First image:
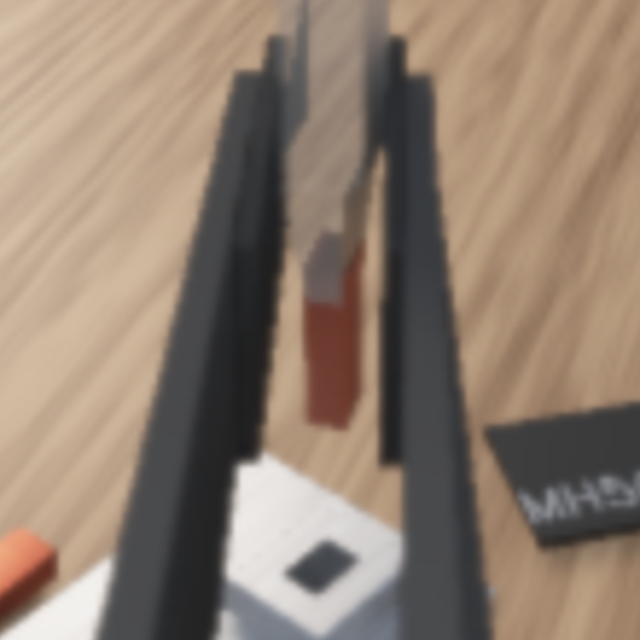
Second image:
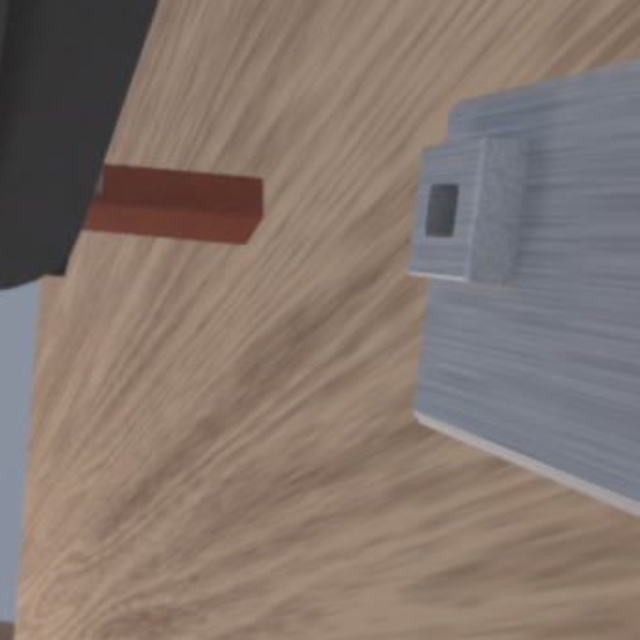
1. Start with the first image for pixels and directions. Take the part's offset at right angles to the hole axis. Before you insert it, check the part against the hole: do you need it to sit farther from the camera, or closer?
Closer
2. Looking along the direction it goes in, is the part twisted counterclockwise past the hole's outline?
Yes.
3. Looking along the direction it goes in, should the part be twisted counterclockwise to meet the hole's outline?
No.
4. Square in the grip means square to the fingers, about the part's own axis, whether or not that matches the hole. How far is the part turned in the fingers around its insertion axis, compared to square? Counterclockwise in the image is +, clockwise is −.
-13°
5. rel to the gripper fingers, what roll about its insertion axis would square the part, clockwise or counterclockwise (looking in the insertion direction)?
counterclockwise
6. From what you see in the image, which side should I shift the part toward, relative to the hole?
The left
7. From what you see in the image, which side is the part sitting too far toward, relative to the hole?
The right
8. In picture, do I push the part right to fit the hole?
No
